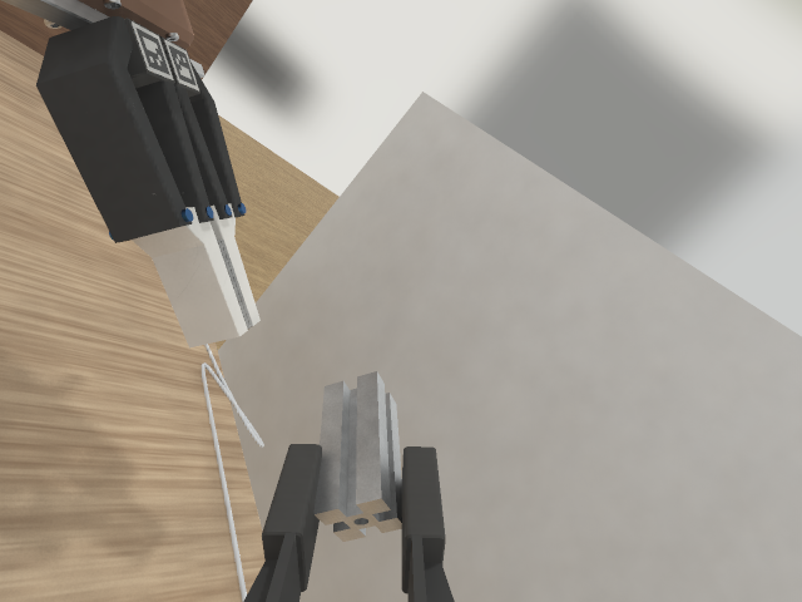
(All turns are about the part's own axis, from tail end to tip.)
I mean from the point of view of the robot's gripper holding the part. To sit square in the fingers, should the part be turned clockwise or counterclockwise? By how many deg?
Clockwise, 21 degrees
